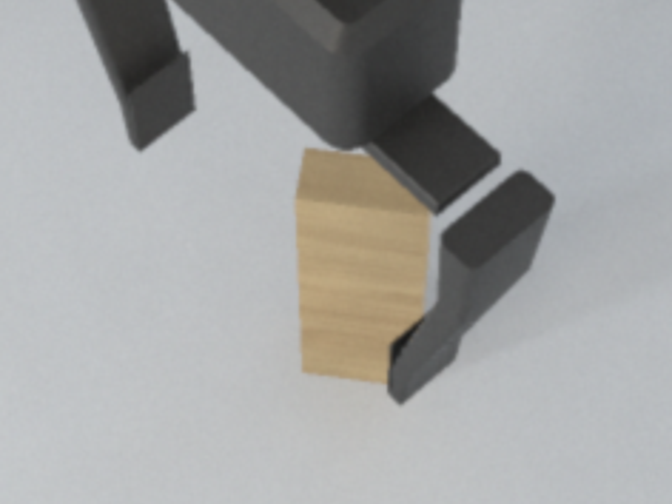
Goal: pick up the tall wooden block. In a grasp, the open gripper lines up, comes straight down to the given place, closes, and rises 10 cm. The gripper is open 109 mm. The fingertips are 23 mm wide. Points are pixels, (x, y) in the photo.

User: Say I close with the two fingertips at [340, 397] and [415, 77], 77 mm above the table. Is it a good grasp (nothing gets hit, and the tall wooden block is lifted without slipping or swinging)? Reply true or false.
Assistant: true
